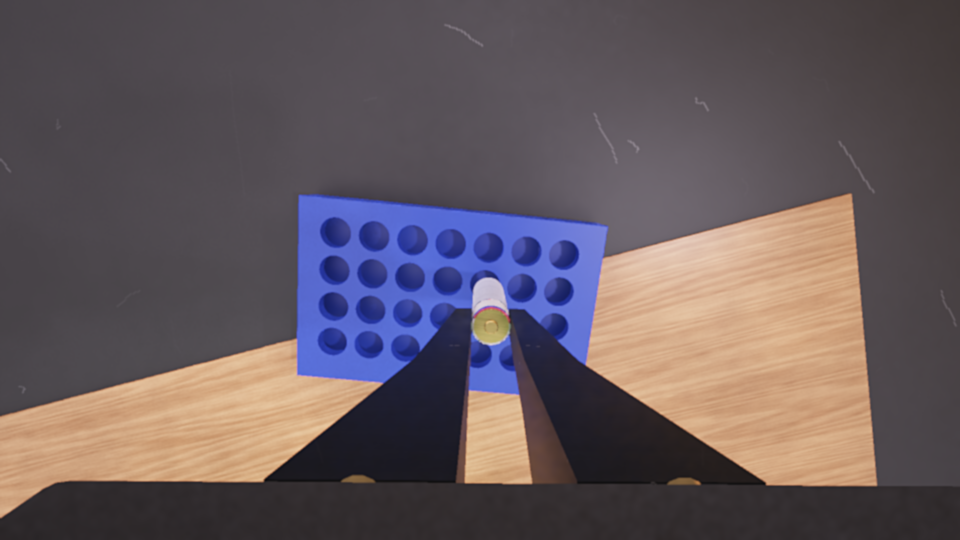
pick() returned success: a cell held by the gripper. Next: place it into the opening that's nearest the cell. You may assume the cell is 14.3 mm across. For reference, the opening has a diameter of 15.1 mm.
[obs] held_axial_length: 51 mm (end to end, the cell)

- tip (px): [488, 292]
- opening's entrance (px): [484, 284]
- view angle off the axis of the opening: 13°
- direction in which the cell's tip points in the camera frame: [-0.01, -0.20, 0.98]
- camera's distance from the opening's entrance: 20.8 cm

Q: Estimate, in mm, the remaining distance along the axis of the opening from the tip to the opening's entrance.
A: Can't tell exactly from nearly end-on: roughly 0 to 21 mm. A look from the side would settle it.
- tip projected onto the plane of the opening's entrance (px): [487, 287]
